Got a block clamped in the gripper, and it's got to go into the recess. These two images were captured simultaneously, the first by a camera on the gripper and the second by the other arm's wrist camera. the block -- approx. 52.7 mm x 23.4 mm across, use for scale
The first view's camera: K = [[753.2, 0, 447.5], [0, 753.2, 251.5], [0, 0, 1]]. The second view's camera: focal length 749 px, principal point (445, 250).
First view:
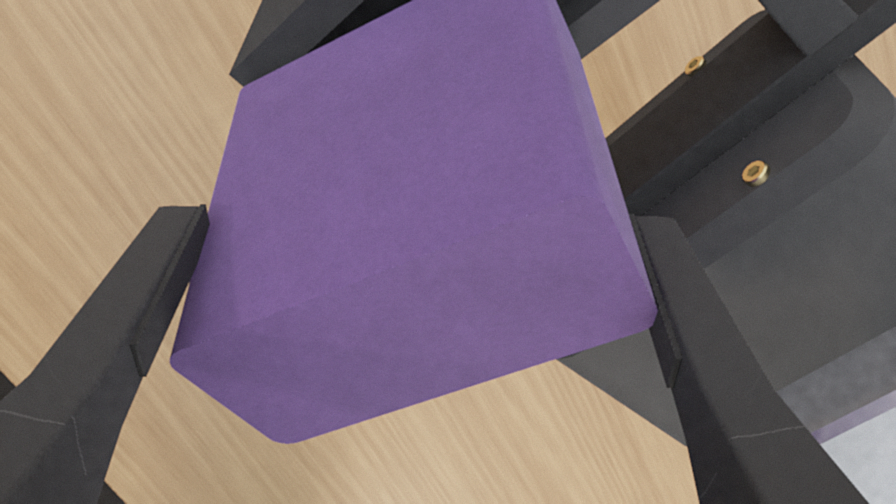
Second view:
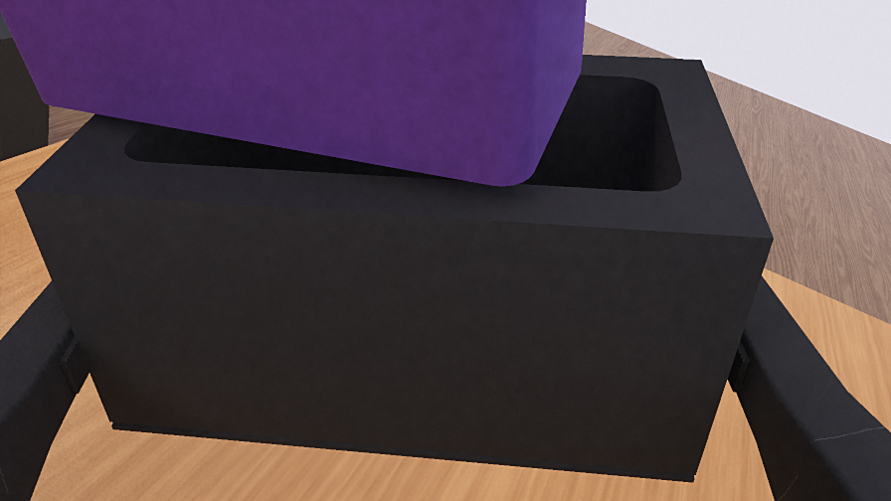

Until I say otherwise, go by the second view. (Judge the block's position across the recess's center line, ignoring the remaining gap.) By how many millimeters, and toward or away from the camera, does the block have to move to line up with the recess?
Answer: 1.6 mm toward the camera.
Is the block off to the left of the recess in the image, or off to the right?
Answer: It's off to the left.
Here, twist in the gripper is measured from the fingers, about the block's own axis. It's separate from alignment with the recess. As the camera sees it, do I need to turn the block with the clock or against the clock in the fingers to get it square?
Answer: with
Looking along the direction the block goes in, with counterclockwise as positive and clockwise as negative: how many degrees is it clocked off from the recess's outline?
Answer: -14.2°
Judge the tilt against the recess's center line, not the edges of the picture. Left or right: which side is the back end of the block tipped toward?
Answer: Left
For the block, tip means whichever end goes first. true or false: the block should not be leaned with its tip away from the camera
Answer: true
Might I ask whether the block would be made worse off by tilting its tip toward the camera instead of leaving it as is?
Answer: No
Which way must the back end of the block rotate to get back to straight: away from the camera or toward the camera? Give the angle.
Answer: Away from the camera, 4.7°
